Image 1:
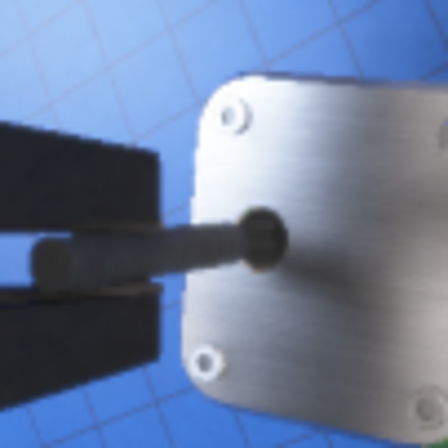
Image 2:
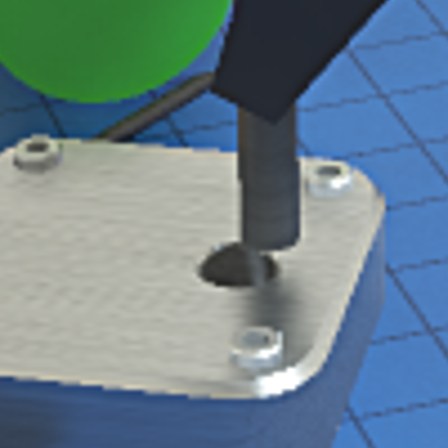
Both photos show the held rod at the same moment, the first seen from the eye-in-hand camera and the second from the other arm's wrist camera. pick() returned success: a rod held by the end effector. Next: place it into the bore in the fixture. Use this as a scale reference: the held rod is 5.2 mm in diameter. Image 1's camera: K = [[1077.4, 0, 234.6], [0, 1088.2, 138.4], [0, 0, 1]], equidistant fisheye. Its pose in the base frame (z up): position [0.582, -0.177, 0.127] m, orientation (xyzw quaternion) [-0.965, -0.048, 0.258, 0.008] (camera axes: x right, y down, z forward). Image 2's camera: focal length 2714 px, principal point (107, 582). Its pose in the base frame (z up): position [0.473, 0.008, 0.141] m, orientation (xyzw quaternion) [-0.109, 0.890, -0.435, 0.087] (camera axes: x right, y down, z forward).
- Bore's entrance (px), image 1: (259, 239)
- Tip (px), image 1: (226, 243)
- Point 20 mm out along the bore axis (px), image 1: (161, 247)
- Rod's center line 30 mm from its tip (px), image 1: (57, 264)
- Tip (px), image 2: (269, 237)
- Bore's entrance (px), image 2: (238, 265)
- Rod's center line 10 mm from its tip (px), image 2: (267, 132)
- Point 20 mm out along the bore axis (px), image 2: (230, 54)
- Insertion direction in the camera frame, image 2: [0.06, 0.79, 0.61]
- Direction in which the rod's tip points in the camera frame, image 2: [0.05, 0.81, 0.59]
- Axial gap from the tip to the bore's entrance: 2.6 mm
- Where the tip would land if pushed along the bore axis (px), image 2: (270, 263)
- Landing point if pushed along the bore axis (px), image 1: (237, 242)
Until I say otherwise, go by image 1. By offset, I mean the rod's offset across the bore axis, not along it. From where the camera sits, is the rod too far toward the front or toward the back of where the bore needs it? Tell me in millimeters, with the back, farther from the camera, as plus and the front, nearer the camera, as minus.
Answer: +2.8 mm
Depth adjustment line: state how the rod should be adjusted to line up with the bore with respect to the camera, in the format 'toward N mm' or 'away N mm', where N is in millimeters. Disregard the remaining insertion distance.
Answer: toward 2.8 mm
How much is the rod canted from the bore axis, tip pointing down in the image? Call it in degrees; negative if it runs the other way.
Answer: -1
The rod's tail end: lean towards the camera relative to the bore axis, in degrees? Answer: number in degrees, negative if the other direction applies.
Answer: 0
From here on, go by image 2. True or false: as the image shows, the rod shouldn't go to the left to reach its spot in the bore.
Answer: False
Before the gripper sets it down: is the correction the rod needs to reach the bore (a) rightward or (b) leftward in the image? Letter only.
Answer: b
